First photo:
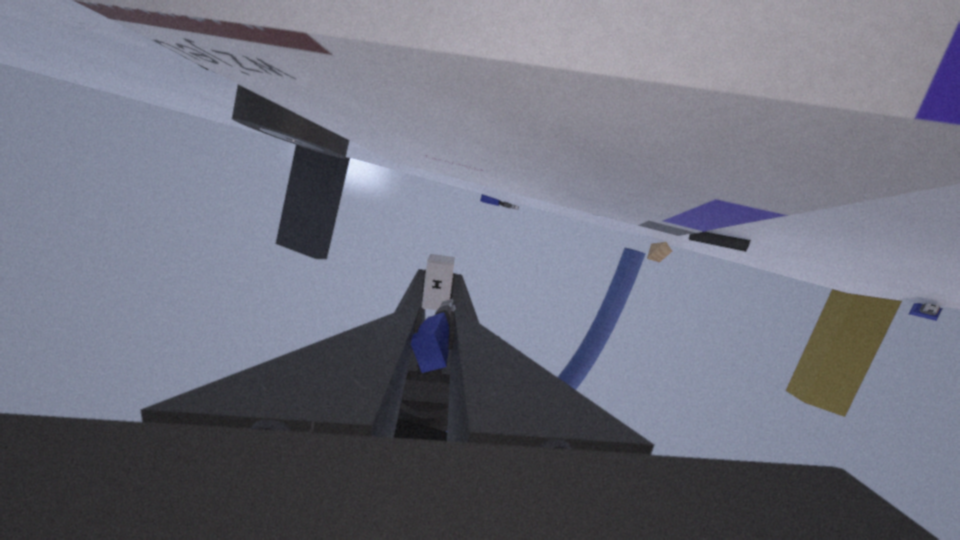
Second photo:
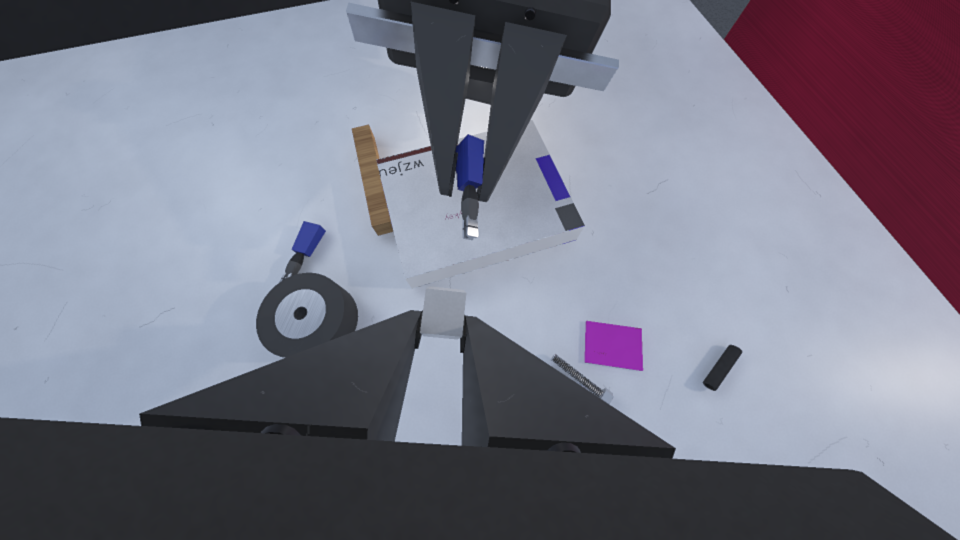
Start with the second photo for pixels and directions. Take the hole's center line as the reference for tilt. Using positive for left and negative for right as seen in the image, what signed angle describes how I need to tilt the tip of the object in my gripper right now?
6°
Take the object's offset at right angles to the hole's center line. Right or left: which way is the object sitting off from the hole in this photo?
right
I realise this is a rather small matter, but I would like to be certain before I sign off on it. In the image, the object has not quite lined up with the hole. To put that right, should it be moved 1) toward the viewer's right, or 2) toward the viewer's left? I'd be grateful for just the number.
2
